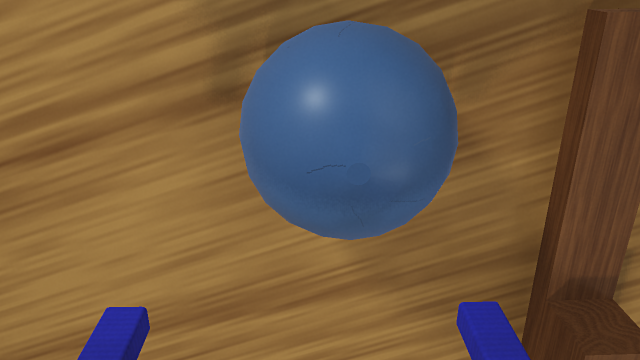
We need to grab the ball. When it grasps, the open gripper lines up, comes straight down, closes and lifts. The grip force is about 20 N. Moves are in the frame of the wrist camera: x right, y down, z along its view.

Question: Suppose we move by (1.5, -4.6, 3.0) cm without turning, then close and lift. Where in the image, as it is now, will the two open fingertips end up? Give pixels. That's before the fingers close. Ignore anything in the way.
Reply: (230, 140) and (476, 139)

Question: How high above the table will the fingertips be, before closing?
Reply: 4.1 cm

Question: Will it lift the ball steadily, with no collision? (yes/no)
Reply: yes

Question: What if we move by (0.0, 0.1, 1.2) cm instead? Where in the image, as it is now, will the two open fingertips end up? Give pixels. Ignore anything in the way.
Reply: (163, 311) and (445, 306)

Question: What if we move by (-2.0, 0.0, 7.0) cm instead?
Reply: (160, 267) and (357, 265)

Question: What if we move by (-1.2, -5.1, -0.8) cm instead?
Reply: (85, 105) and (415, 105)

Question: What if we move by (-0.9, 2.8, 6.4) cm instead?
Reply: (185, 344) and (388, 341)

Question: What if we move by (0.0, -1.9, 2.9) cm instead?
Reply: (181, 229) and (431, 227)
